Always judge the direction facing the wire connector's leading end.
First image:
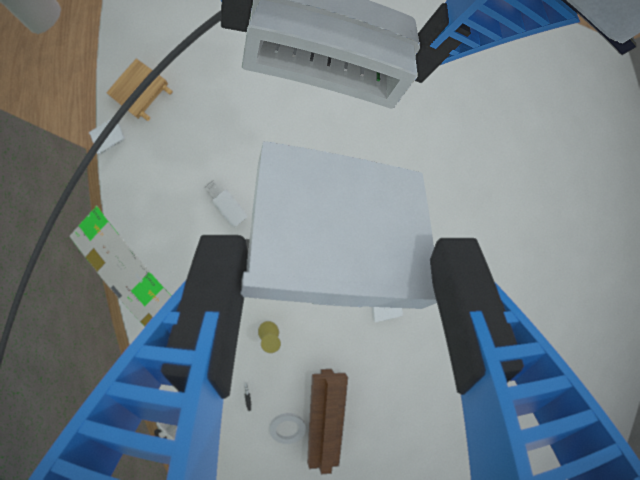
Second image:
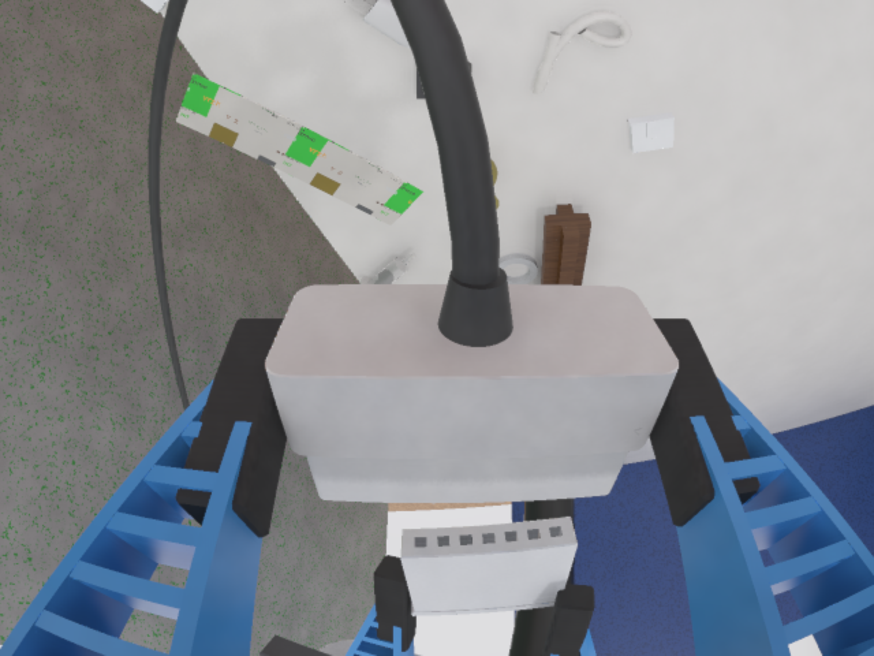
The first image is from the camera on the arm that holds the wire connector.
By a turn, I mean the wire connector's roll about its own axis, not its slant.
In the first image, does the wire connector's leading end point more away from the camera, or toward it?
away

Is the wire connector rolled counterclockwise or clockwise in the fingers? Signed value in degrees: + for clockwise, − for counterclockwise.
-16

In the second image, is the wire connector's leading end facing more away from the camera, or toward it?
toward

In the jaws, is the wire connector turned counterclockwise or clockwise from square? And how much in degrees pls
16° counterclockwise
